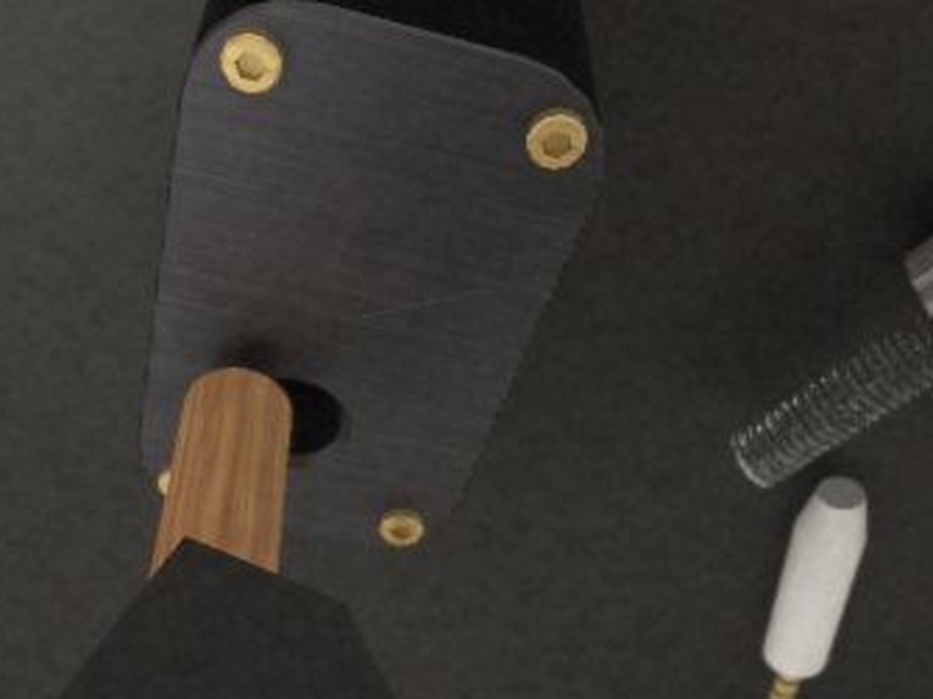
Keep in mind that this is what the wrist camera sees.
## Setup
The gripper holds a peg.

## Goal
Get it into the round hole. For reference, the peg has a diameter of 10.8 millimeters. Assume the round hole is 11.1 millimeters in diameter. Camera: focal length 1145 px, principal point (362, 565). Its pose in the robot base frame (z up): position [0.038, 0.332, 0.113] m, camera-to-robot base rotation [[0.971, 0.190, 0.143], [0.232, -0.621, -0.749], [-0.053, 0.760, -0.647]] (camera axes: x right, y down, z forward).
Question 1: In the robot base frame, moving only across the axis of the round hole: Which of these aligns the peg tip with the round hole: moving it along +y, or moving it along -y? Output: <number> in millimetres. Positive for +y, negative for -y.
-4
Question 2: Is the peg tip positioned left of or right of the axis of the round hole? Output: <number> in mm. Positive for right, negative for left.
-5
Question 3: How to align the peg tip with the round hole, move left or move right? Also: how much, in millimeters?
5 mm right
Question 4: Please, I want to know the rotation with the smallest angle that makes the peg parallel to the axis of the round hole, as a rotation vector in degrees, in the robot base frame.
[5, -1, 0]
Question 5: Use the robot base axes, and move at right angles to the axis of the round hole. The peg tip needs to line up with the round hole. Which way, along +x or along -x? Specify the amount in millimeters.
6 mm +x
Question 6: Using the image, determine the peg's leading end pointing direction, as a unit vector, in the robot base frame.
[-0.02, -0.09, -1.00]
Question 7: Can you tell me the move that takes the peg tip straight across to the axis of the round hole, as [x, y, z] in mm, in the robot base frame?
[5.7, -4.2, 0.0]
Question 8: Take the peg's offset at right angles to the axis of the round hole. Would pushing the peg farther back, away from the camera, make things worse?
No
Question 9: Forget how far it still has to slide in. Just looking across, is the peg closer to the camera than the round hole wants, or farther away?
closer
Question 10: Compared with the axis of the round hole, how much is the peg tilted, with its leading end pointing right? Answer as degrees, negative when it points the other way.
-1.5
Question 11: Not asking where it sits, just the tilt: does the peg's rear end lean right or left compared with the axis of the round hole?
right
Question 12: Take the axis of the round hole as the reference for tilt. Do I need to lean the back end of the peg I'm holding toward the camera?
No.
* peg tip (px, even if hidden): (238, 407)
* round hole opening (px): (289, 425)
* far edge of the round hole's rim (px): (282, 461)
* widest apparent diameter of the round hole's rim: 103 px
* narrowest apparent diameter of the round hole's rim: 75 px
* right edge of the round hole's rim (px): (340, 434)
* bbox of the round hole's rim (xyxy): [237, 386, 340, 462]
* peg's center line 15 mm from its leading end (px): (224, 506)
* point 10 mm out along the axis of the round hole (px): (280, 492)
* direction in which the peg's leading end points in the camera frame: [0.01, -0.70, 0.71]
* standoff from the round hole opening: 3 mm
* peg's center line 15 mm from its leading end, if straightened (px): (218, 515)
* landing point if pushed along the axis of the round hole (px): (242, 385)
